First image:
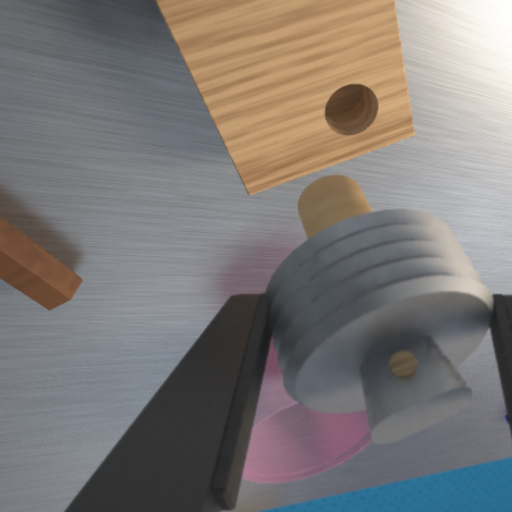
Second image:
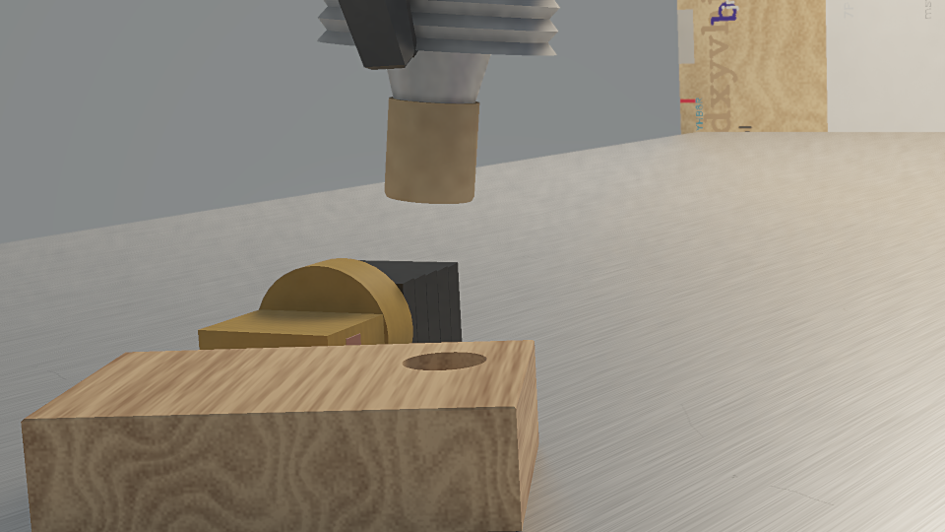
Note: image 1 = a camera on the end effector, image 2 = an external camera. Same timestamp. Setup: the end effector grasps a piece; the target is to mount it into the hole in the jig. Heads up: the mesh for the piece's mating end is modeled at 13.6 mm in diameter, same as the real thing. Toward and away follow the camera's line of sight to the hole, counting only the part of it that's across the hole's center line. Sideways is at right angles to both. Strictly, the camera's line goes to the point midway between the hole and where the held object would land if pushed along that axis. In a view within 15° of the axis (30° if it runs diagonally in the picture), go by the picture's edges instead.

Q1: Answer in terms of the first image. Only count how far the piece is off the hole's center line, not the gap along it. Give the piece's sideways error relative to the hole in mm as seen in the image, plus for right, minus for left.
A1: -14.2 mm
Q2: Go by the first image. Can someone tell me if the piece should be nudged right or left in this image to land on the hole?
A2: It should be nudged right.
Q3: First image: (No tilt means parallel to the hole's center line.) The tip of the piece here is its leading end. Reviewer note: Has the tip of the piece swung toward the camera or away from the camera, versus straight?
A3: The tip has swung 6° toward the camera.
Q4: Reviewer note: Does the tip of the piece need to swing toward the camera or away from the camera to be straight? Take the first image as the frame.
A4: The tip needs to swing 6° away from the camera.
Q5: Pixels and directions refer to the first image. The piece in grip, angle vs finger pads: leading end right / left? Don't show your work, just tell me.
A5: Left
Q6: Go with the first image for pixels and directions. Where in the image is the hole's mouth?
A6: [351, 110]
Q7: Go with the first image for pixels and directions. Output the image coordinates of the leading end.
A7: [329, 199]
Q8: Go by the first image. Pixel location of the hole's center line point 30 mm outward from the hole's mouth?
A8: [396, 177]
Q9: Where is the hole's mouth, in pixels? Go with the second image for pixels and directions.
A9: [444, 361]
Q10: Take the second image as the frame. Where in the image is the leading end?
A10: [429, 197]
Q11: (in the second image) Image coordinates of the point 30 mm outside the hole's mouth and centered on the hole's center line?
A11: [434, 176]
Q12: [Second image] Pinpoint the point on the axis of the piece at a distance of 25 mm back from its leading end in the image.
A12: [438, 29]
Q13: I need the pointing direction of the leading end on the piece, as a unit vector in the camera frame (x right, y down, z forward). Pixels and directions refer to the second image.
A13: [-0.06, 0.98, 0.17]
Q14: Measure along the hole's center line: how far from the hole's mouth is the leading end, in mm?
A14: 28.1 mm
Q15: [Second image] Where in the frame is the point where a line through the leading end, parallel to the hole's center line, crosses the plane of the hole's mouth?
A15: [439, 381]
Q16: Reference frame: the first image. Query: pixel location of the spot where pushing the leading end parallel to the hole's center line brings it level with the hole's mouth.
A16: [297, 132]
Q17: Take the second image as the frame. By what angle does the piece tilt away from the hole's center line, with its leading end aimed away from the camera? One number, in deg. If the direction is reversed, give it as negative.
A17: 2
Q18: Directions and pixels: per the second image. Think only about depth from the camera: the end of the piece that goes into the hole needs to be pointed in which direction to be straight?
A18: Toward the camera
